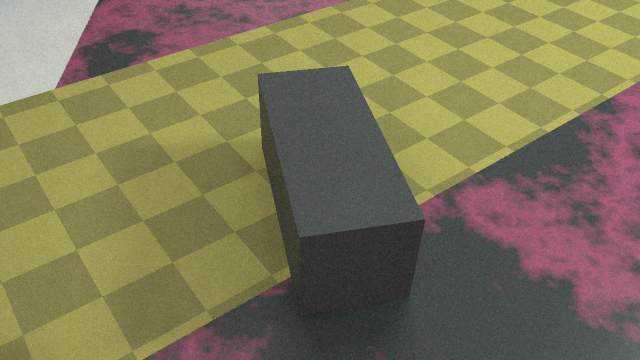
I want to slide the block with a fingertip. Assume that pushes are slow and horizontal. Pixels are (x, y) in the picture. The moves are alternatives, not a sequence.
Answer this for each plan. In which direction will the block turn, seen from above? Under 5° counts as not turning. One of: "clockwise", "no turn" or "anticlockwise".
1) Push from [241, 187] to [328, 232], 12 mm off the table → anticlockwise
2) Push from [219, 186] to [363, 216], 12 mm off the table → anticlockwise
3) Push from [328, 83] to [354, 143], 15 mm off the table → clockwise
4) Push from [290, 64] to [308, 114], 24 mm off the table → no turn
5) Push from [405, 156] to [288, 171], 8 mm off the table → anticlockwise
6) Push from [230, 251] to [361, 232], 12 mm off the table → anticlockwise
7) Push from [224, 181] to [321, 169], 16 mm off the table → clockwise
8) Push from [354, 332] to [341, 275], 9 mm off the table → no turn
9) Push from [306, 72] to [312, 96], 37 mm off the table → no turn
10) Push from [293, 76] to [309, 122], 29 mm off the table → no turn
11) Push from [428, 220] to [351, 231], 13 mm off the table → clockwise
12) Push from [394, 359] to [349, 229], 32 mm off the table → no turn
